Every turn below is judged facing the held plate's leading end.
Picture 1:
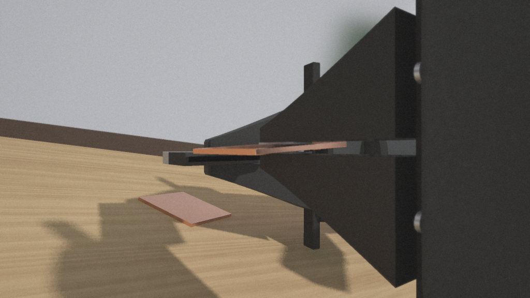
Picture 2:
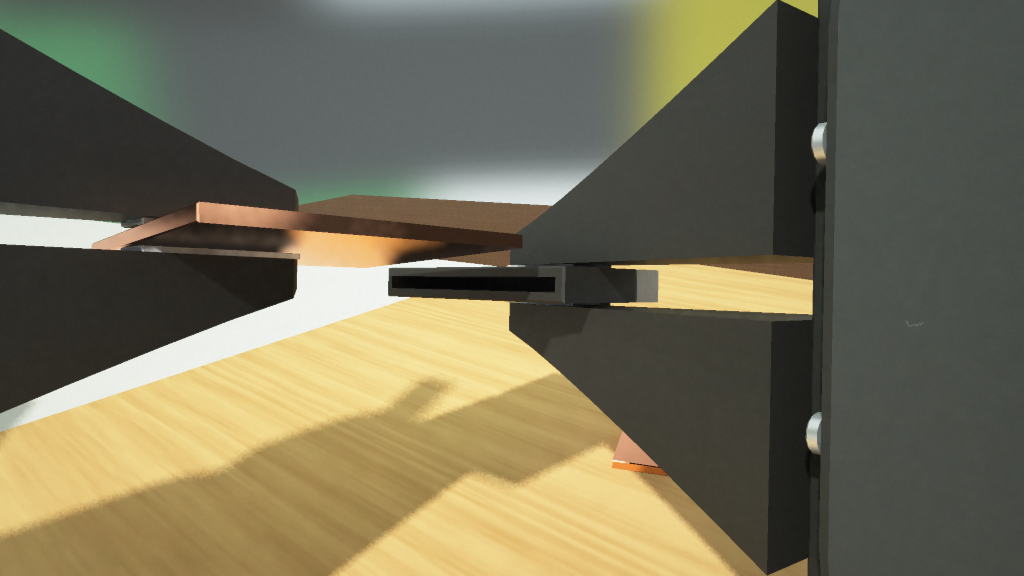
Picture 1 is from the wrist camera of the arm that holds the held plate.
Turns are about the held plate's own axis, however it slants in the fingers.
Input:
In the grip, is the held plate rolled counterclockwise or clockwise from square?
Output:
Clockwise
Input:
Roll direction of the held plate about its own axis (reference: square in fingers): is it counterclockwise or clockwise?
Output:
Clockwise
